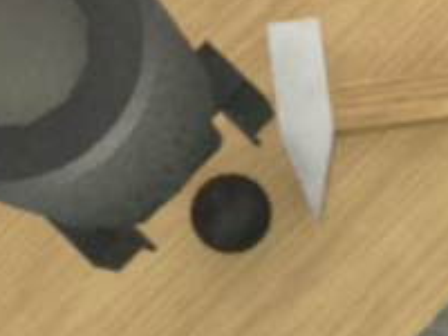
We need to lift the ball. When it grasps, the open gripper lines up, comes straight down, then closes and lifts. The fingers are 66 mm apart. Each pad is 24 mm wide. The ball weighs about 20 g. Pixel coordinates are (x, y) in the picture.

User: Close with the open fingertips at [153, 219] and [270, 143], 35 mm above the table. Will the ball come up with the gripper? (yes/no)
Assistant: no
